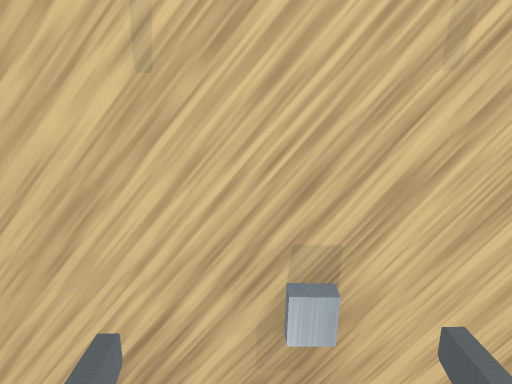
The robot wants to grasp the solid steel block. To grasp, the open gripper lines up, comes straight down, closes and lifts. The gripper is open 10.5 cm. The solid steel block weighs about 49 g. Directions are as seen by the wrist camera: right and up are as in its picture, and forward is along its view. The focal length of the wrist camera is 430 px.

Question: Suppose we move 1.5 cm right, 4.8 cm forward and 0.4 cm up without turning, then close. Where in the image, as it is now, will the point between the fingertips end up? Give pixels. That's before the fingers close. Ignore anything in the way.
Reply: (308, 296)

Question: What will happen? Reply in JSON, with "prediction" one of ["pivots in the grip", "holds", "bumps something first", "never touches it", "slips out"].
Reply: {"prediction": "holds"}

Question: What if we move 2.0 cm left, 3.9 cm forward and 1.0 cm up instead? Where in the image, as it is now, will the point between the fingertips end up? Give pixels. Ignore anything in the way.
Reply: (229, 286)

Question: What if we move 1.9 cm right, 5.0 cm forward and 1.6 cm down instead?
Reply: (317, 341)

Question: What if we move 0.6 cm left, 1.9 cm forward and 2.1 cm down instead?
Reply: (261, 382)
